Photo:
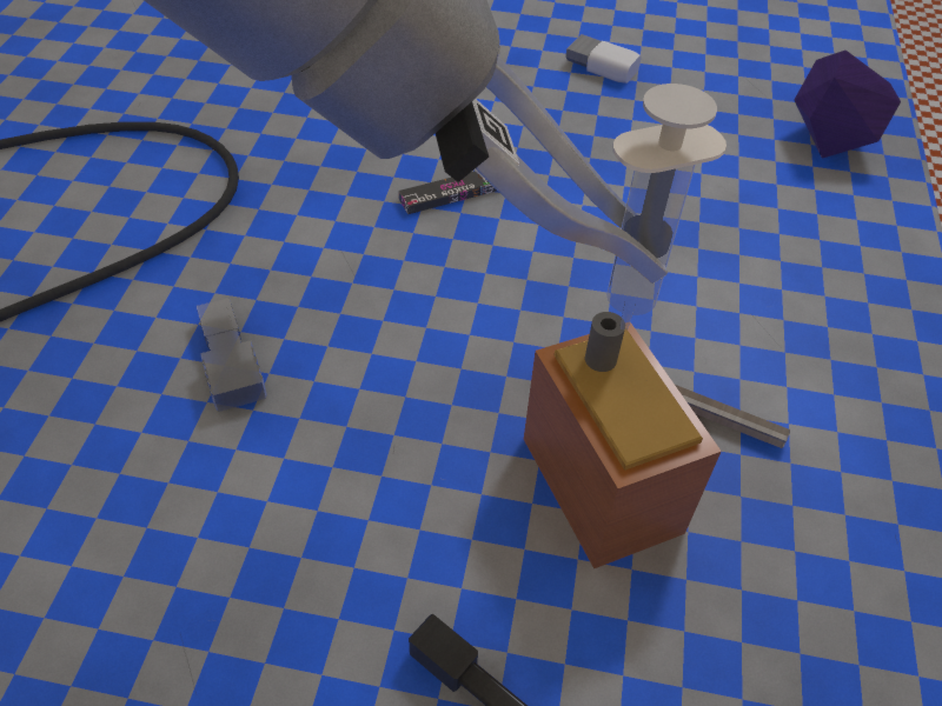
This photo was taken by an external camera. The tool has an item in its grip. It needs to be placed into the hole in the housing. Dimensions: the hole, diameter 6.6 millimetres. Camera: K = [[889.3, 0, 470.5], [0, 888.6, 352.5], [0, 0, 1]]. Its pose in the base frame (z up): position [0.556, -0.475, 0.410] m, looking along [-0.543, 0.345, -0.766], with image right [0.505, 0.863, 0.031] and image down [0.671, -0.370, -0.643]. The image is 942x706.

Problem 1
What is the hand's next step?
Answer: Move the item 6 mm left and 9 mm away from the camera. Then slide it straight in.
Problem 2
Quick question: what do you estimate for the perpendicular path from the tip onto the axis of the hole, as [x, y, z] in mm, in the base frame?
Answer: [-10.7, 2.1, 0.0]
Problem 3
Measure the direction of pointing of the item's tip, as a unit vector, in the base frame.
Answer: [0.02, -0.03, -1.00]
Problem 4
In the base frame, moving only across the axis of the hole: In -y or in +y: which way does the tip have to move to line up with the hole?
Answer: +y
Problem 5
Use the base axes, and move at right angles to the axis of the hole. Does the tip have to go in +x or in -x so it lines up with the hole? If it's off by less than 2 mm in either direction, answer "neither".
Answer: -x
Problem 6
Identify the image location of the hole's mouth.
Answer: (608, 324)
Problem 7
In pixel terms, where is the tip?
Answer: (624, 327)
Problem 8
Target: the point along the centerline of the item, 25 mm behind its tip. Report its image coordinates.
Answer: (635, 281)
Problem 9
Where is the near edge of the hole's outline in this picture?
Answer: (607, 329)
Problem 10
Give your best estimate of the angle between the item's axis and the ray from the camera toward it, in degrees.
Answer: 45
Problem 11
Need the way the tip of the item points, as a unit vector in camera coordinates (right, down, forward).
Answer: [-0.04, 0.67, 0.74]
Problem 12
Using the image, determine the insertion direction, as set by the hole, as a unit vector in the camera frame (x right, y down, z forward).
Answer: [-0.03, 0.64, 0.77]
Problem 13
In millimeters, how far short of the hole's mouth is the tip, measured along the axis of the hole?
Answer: 10 mm
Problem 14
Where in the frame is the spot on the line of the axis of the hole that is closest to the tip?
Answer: (612, 307)
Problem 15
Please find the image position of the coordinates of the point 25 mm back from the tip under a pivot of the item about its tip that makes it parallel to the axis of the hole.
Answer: (634, 282)
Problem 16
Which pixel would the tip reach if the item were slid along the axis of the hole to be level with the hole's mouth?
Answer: (620, 343)
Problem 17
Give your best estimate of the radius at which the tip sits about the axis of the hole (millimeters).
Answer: 11
